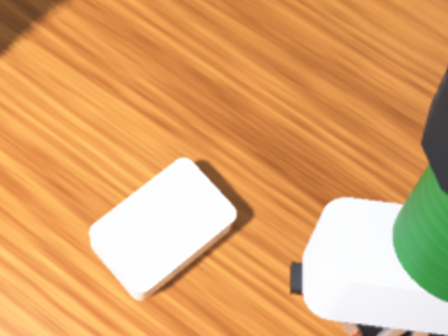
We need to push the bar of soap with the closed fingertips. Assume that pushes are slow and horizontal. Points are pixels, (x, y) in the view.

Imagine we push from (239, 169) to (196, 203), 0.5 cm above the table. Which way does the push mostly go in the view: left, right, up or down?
left

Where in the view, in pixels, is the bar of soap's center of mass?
(162, 228)

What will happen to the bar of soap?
It slides along with almost no turn.
